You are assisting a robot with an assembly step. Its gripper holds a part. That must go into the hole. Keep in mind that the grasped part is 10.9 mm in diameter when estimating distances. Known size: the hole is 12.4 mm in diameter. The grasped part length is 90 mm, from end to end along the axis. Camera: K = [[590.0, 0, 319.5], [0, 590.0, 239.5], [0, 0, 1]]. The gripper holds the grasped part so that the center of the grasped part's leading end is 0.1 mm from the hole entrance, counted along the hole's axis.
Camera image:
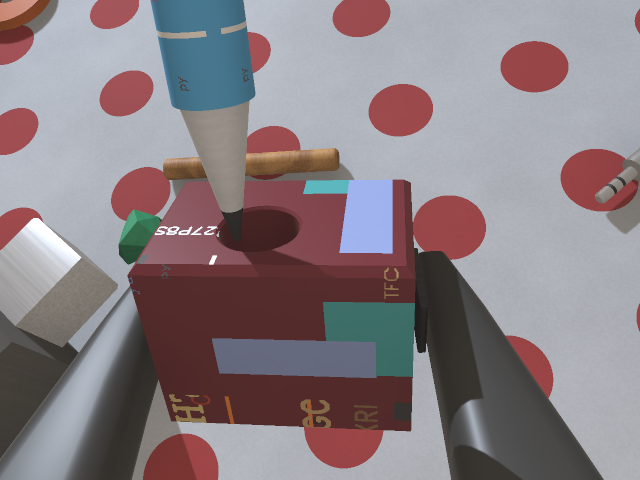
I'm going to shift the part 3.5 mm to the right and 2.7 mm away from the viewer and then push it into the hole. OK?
No. Swing the part's rear end 4° toward the viewer, pivoting on its leading end. Then make that move, and guide it straight in.
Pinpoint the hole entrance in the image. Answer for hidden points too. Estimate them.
(259, 227)
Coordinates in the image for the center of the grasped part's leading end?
(237, 239)
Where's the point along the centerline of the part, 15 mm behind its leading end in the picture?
(221, 142)
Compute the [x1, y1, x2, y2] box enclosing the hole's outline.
[218, 207, 299, 250]
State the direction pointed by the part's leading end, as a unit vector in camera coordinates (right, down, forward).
[0.08, 0.87, 0.48]
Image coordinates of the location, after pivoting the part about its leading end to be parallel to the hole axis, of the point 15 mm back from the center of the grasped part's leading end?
(221, 145)
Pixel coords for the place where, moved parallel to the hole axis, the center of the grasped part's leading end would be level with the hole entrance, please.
(237, 240)
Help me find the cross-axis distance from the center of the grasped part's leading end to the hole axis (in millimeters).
4.4 mm
